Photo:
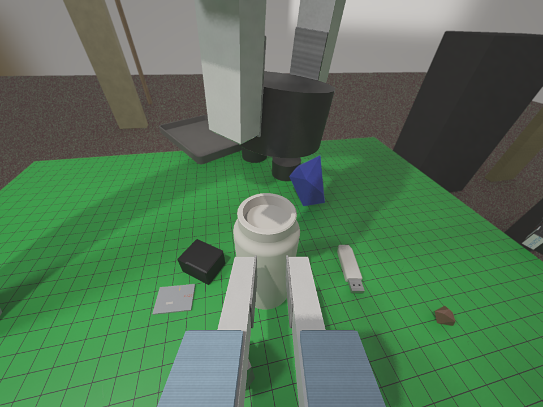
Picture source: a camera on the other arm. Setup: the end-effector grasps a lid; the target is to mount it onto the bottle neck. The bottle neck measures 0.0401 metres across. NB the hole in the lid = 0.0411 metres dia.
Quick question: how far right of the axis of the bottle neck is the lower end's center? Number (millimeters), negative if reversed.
3.9

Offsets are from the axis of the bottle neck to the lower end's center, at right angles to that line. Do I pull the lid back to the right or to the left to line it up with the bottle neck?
left

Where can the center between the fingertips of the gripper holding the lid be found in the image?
(275, 116)

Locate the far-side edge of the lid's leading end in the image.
(276, 124)

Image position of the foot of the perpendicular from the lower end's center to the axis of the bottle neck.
(268, 139)

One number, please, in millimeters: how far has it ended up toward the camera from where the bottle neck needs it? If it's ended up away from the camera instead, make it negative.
-2.2 mm

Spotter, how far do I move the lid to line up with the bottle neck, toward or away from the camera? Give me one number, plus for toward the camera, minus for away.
+2.2 mm

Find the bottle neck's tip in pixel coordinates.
(267, 210)

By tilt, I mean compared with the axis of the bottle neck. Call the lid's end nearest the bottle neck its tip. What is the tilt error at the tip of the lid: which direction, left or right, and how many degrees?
Left, 5.1°

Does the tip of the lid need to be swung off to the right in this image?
Yes.

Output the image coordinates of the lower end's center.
(276, 138)

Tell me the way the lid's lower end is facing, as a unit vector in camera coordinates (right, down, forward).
[-0.12, 0.78, 0.62]

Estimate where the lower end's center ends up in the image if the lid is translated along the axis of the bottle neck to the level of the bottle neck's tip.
(273, 208)

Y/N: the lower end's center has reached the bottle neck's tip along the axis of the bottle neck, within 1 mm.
No

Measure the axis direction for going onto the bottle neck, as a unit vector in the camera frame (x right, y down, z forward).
[-0.03, 0.75, 0.66]
